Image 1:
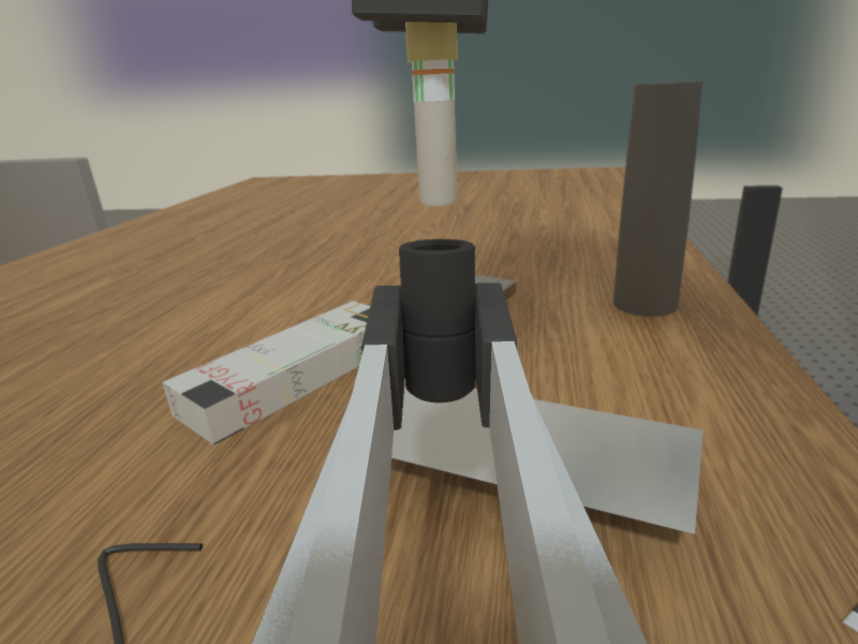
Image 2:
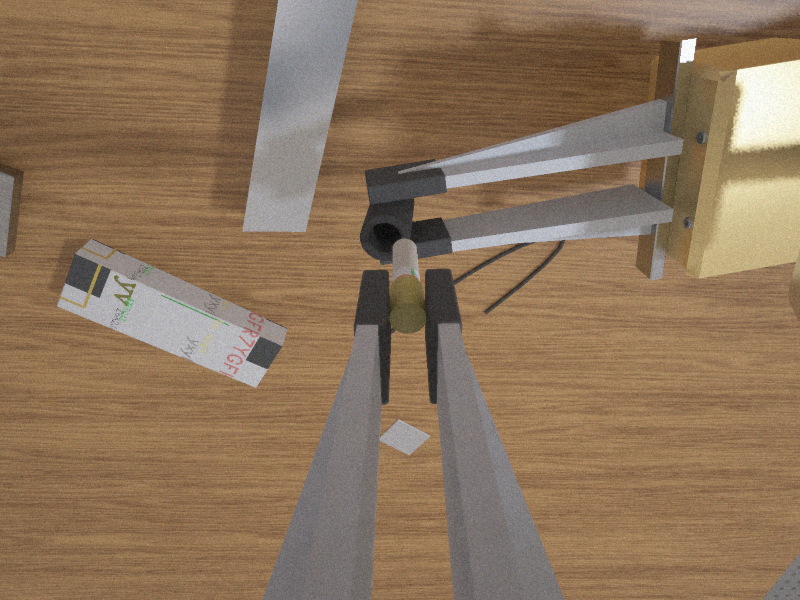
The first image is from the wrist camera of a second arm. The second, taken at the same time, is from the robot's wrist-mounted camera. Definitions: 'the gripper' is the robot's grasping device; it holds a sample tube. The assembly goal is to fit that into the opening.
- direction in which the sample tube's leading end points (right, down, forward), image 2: [-0.03, -0.52, 0.85]
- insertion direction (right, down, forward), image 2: [0.05, -0.51, 0.86]
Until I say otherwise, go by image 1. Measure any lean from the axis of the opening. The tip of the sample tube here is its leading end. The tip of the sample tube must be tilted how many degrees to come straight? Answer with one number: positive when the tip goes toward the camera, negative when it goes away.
+5°
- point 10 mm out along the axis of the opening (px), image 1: [435, 203]
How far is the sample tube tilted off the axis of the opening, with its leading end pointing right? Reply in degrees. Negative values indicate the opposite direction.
1
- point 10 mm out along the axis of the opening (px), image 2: [382, 251]
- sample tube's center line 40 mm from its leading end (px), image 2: [407, 311]
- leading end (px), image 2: [404, 248]
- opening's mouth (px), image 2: [384, 239]
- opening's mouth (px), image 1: [436, 245]
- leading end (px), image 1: [438, 202]
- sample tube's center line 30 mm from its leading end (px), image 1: [432, 53]
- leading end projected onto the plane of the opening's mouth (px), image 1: [439, 251]
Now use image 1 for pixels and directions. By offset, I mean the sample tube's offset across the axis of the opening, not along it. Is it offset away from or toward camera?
Toward
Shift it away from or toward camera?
Away
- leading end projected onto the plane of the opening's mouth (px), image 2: [406, 235]
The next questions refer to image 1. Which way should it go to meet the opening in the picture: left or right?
Left
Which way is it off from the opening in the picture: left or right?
Right
